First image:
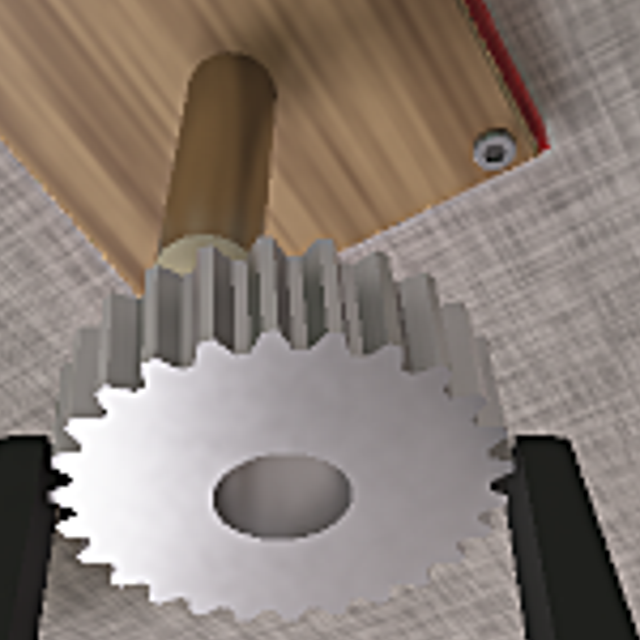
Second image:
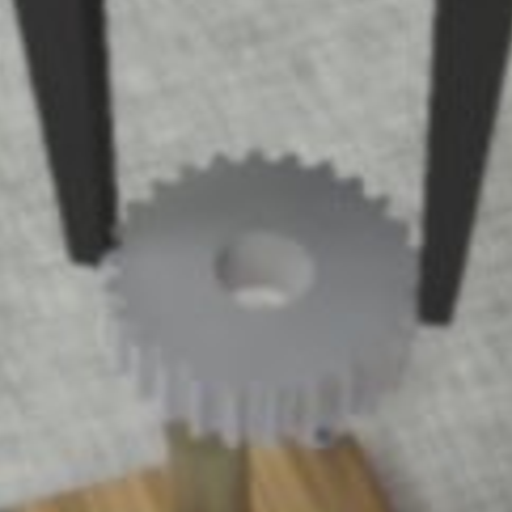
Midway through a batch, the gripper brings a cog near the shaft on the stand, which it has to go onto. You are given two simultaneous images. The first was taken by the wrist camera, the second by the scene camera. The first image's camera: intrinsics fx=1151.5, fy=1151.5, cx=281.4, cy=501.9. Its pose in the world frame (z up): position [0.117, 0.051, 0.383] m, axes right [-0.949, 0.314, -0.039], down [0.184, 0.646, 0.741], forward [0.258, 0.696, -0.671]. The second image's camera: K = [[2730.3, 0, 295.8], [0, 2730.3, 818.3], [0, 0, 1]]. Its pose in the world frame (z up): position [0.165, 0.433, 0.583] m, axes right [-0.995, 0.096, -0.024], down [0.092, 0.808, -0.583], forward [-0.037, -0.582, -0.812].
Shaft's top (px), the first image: (206, 280)
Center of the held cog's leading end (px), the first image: (277, 408)
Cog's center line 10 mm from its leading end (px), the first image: (281, 479)
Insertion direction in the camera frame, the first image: [0.04, -0.74, 0.67]
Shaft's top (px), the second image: (206, 425)
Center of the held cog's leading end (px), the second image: (261, 325)
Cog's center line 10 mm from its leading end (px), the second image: (263, 280)
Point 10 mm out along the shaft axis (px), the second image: (202, 380)
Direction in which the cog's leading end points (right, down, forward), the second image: [-0.04, 0.50, 0.86]
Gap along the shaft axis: 23.1 mm
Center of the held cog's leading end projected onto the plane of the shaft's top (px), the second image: (266, 432)
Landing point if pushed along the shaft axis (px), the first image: (285, 279)
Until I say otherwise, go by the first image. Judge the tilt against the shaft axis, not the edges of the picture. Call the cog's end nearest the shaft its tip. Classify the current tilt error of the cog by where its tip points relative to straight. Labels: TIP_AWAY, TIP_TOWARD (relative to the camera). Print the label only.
TIP_TOWARD
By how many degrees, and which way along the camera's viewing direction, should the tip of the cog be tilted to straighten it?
4° away from the camera
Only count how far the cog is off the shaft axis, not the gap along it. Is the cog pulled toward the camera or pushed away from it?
pulled
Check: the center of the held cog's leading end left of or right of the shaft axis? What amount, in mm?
Right, 9.6 mm
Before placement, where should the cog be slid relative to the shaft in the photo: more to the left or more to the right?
It should be slid more to the left.
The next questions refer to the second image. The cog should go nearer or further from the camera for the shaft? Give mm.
Further, 2.2 mm.
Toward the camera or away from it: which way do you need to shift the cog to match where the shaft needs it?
Away
